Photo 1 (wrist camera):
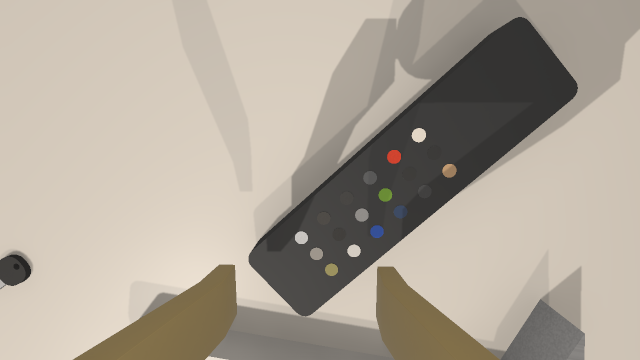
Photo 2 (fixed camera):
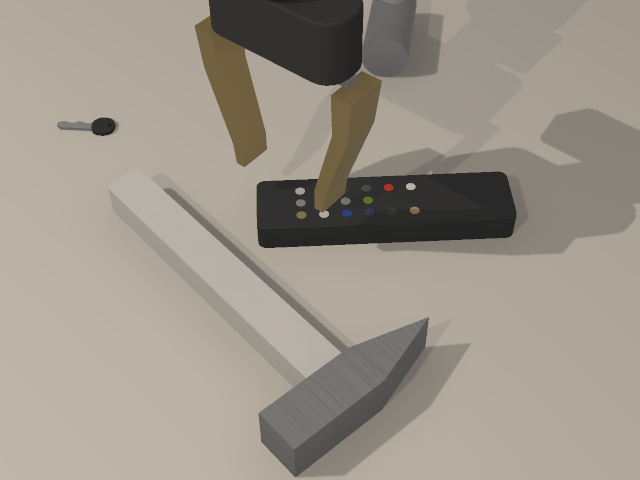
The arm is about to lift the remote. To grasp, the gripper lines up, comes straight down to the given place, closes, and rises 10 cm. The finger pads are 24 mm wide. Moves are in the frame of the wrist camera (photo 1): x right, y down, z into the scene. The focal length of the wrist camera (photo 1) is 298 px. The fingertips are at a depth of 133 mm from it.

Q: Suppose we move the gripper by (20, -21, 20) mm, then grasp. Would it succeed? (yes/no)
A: no

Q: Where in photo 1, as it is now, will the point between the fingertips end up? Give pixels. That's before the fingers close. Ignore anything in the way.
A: (346, 234)
